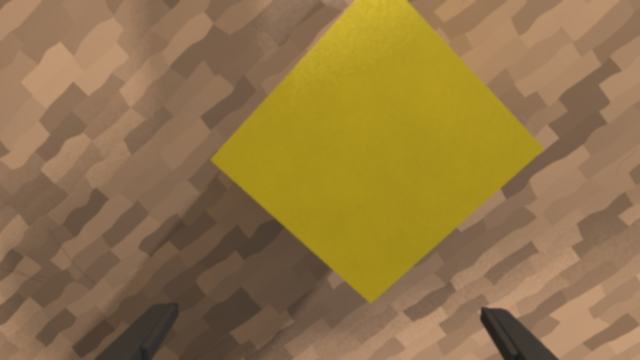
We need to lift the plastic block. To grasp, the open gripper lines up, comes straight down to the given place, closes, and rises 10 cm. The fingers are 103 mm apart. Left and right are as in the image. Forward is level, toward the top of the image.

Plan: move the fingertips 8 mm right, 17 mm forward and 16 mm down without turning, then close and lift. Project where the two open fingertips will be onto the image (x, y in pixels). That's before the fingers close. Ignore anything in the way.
(210, 245) and (491, 248)

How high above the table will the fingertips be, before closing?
49 mm

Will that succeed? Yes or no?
No

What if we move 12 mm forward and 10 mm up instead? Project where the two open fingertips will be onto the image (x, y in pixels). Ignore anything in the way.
(165, 291) and (493, 295)

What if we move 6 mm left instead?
(162, 308) and (462, 312)
